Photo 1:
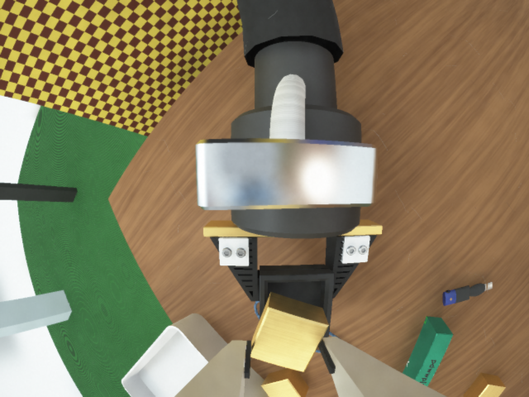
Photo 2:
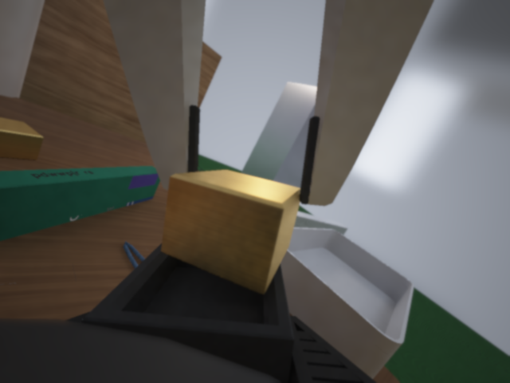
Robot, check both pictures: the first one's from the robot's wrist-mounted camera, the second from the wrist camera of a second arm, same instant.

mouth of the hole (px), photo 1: [296, 309]
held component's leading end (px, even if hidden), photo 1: [287, 322]
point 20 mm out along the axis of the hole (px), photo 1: [302, 325]
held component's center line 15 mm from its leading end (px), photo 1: [287, 334]
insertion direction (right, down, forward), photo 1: [0.00, 0.00, 1.00]
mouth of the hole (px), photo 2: [211, 269]
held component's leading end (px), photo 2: [233, 251]
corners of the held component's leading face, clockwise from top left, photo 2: [165, 253], [216, 225], [285, 249], [260, 294]
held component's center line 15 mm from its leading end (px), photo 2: [241, 209]
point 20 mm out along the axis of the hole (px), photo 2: [214, 206]
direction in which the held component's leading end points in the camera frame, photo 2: [-0.19, 0.96, 0.20]
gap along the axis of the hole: 3 mm
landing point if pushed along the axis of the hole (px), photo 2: [232, 259]
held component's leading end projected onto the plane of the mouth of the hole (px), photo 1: [286, 320]
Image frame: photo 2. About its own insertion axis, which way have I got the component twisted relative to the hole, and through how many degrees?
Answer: Clockwise, through 19 degrees.
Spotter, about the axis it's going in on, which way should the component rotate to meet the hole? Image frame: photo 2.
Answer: Counterclockwise
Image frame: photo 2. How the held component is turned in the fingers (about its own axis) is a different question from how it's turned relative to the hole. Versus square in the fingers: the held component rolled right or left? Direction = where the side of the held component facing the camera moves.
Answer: left
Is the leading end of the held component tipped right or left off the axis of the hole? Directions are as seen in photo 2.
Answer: left
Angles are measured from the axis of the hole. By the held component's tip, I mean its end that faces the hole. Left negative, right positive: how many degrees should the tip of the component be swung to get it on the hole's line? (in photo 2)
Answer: 6°
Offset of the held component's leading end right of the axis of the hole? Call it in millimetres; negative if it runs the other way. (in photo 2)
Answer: +7
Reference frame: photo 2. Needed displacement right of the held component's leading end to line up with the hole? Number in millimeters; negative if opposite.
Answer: -7
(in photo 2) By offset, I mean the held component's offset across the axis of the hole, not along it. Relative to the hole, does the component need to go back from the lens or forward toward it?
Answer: Forward toward the lens, 6 mm.
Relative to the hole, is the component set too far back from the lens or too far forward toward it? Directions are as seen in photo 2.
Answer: Too far back from the lens, 6 mm.
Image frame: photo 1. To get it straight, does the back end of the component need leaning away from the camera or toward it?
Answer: Away from the camera
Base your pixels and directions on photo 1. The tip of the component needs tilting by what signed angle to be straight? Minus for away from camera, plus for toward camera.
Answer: +2°
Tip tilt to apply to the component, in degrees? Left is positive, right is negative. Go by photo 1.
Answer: +6°
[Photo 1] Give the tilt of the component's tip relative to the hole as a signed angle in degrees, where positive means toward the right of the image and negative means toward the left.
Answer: +6°
